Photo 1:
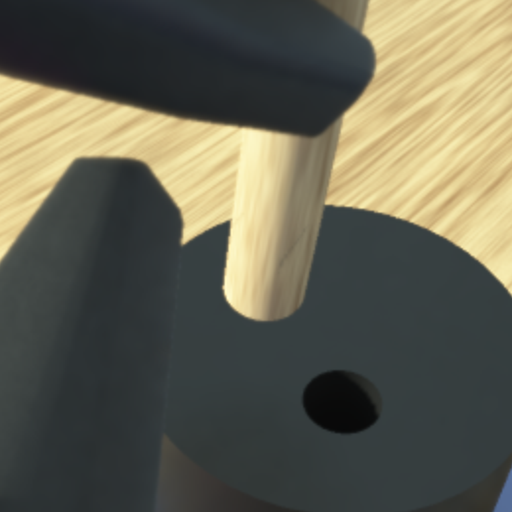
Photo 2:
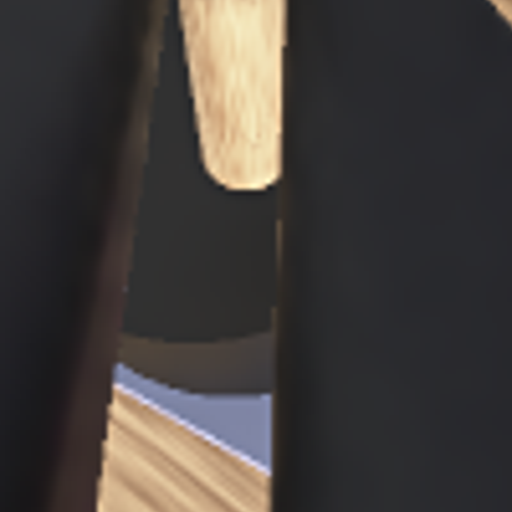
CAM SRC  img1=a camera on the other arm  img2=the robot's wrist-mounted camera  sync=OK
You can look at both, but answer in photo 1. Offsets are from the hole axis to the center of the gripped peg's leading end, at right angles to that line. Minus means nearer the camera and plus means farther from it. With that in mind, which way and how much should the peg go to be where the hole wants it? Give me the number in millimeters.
-2 mm

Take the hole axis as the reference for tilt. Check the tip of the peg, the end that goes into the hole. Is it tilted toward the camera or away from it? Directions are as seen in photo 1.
Away from it

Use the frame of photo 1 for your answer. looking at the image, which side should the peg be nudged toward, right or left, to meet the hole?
right

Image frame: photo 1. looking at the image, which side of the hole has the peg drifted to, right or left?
left

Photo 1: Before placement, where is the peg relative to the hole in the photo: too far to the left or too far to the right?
It's too far to the left.

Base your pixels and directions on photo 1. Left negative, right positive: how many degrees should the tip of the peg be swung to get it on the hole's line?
2°
